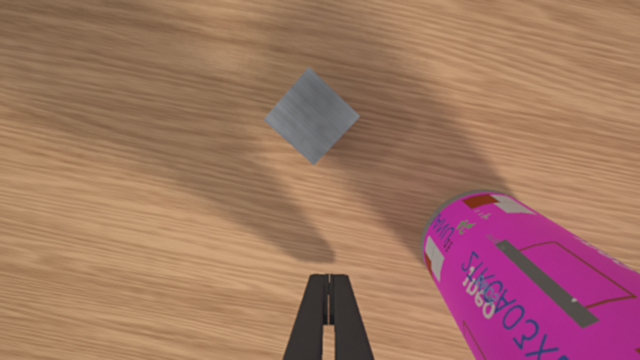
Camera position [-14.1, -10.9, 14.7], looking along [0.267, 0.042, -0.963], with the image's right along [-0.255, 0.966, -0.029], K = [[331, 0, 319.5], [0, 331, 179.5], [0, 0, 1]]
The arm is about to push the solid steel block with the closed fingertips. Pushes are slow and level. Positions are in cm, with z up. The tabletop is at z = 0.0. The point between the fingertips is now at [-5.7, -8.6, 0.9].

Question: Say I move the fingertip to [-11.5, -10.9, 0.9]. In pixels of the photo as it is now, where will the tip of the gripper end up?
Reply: [314, 149]

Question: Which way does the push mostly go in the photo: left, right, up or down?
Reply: up

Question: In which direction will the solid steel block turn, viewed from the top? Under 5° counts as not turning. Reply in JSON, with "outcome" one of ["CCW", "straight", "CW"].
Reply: {"outcome": "straight"}

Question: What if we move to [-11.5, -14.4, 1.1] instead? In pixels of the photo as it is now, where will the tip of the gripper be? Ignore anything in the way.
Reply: [230, 128]
